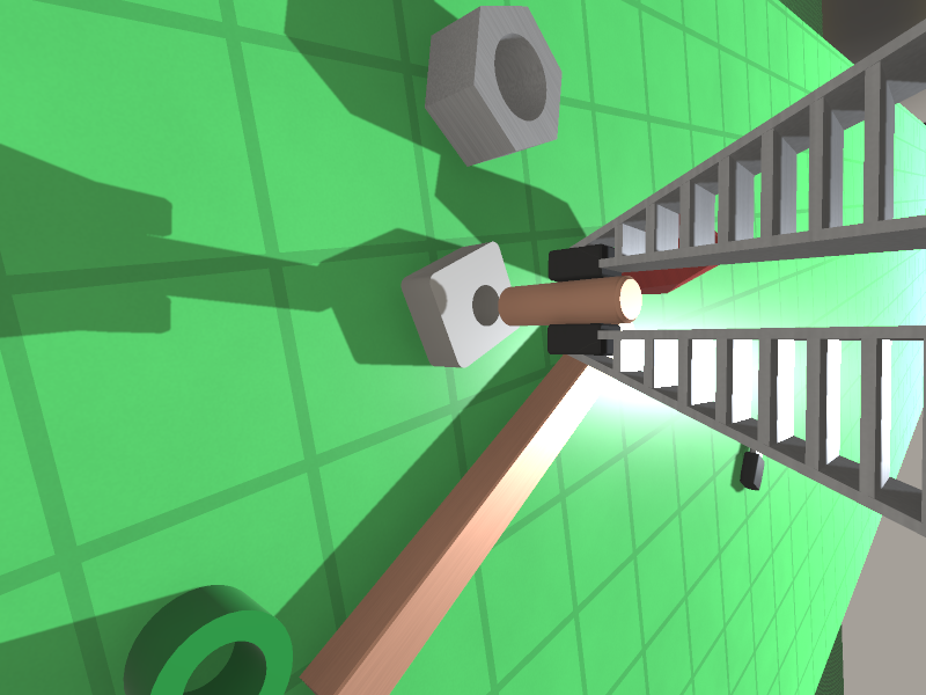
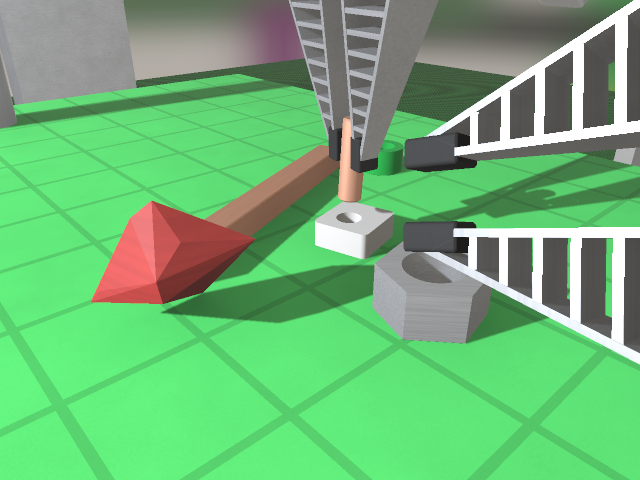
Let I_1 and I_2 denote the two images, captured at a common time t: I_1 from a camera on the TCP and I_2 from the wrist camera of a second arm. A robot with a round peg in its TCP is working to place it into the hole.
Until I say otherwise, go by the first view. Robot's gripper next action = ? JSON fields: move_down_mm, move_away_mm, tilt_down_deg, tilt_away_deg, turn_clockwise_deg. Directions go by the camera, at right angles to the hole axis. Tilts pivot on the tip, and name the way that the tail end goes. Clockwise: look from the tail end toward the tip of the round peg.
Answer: {"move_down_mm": -0.7, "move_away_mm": 0.6, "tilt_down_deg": 0, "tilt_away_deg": 3, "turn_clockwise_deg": 0}

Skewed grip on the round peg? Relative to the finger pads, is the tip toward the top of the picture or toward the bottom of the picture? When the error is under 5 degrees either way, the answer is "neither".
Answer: neither
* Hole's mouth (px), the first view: (486, 305)
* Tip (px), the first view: (509, 306)
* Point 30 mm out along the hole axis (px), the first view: (572, 300)
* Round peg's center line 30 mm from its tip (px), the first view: (599, 301)
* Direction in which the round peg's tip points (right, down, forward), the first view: [-0.67, -0.01, 0.75]
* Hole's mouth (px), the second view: (348, 217)
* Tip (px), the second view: (349, 198)
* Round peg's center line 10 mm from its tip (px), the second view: (351, 178)
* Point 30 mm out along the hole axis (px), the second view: (350, 157)
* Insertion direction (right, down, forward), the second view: [0.00, 0.89, 0.45]
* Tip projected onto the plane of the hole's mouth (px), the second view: (349, 216)
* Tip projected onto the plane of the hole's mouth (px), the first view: (485, 308)
